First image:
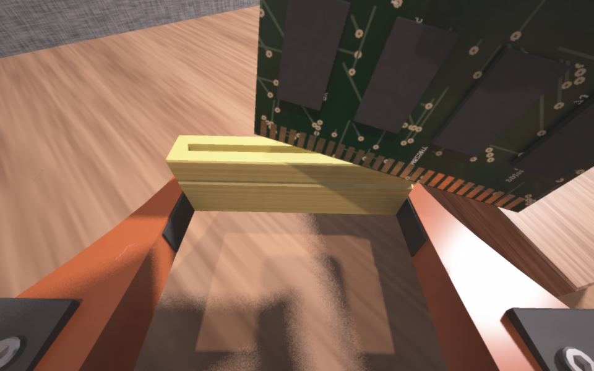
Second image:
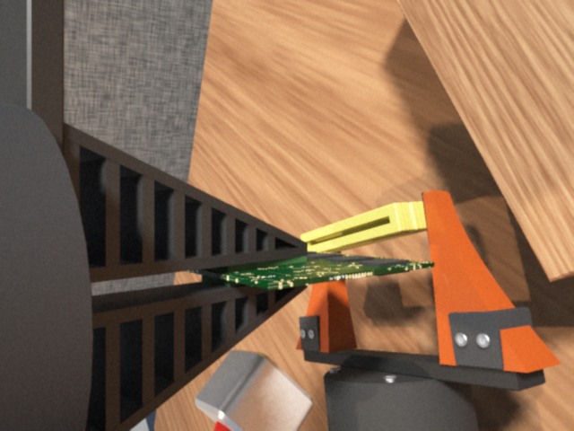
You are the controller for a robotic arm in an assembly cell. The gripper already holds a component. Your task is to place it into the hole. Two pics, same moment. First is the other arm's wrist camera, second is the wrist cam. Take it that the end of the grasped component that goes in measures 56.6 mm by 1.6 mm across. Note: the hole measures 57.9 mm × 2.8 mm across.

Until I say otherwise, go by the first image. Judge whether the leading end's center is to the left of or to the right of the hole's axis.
right

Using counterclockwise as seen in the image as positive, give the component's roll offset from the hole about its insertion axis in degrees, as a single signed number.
-13

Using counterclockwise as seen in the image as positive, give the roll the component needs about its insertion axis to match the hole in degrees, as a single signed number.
13

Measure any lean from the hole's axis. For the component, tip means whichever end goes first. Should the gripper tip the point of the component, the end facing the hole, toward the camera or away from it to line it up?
Away from it

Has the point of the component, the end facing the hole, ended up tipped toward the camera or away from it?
Toward the camera

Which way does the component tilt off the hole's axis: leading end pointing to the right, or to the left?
left

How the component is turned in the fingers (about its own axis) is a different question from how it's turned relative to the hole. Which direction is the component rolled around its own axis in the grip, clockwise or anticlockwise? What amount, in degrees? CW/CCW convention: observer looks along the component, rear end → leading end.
0 degrees

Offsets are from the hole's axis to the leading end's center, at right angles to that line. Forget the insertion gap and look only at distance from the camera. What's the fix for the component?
Move it away from the camera.

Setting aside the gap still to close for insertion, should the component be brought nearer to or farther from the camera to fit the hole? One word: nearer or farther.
farther

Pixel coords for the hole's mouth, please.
(296, 149)

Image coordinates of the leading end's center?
(383, 171)

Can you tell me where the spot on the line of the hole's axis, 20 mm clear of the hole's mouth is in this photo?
(298, 70)

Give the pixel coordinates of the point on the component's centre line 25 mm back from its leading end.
(475, 35)

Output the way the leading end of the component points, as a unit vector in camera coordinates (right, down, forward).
[-0.18, 0.64, 0.74]

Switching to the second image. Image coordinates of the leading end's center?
(366, 257)

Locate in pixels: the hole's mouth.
(342, 233)

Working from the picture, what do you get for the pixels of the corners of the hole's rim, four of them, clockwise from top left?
(305, 241), (389, 215), (390, 223), (306, 247)

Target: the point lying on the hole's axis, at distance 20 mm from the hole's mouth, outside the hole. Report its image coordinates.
(302, 237)

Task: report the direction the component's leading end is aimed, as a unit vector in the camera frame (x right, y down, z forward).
[0.77, 0.00, 0.64]

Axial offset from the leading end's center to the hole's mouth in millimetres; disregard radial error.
5.2 mm

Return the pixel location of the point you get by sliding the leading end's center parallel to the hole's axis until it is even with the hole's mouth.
(376, 256)

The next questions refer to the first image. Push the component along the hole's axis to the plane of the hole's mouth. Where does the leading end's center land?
(376, 186)

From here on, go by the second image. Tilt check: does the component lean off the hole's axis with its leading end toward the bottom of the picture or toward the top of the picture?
down

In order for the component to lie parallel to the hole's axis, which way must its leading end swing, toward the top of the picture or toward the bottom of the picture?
up
